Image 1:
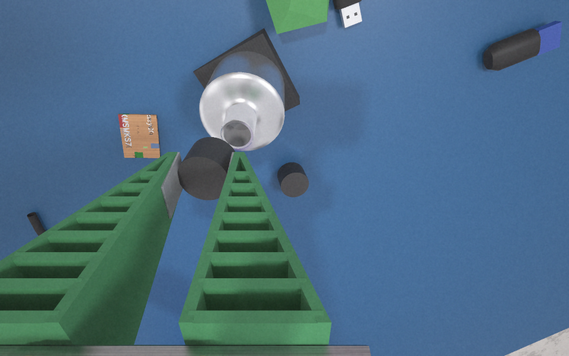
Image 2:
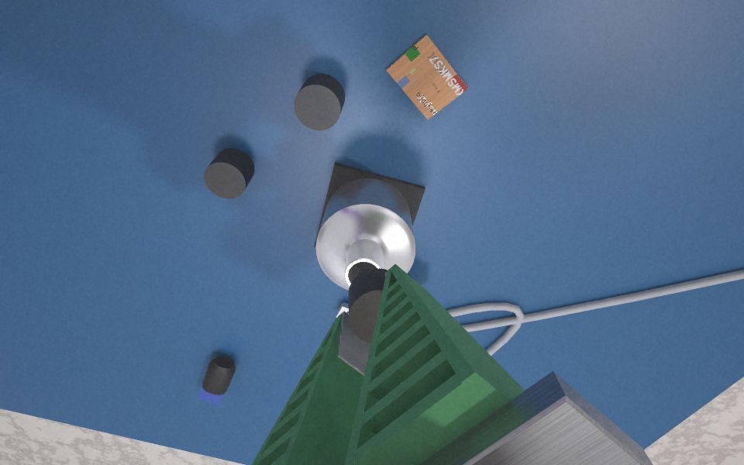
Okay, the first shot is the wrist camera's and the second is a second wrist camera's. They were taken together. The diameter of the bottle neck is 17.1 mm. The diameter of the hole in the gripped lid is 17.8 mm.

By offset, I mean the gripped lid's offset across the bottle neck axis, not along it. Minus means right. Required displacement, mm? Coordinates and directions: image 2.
5.5 mm

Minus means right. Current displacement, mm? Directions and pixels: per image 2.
-5.5 mm

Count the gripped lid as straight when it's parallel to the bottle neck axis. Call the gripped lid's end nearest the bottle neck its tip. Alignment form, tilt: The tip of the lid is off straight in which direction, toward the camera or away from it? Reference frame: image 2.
The tip is off straight by 3.8° away from the camera.

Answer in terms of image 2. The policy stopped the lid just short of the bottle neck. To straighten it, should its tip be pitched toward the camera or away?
Its tip should be pitched toward the camera.

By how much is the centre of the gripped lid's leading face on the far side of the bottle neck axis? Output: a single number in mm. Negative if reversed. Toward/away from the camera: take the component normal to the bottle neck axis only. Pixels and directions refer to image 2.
-5.6

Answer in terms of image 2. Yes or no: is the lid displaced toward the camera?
Yes

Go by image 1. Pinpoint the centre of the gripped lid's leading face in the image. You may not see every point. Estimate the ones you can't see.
(214, 158)

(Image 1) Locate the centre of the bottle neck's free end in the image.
(237, 134)

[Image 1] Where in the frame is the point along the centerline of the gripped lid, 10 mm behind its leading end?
(208, 170)

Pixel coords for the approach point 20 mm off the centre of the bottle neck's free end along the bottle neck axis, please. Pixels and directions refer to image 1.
(232, 155)

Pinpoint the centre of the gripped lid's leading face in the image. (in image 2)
(376, 293)

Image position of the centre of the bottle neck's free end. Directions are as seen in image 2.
(363, 275)

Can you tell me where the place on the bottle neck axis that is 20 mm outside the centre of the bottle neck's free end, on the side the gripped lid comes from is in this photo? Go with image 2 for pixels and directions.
(362, 301)

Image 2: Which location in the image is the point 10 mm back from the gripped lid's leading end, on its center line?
(378, 307)

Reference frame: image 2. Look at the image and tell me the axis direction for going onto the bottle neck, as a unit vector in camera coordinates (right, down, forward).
[0.02, -0.41, 0.91]

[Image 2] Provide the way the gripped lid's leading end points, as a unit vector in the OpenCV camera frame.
[-0.06, -0.36, 0.93]

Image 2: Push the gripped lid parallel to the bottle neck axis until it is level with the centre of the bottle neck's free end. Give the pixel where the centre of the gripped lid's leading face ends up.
(377, 265)

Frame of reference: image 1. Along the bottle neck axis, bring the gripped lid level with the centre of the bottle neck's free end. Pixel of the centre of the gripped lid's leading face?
(221, 134)
